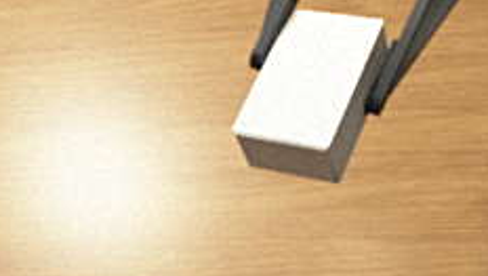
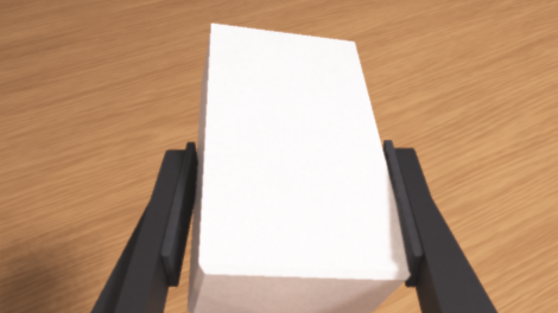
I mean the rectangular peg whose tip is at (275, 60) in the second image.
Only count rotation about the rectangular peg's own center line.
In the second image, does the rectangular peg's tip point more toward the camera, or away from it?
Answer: away

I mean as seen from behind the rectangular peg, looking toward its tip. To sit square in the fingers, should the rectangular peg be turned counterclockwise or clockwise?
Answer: counterclockwise

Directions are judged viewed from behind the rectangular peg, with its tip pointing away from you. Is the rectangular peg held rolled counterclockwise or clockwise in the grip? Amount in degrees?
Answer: clockwise, 14 deg
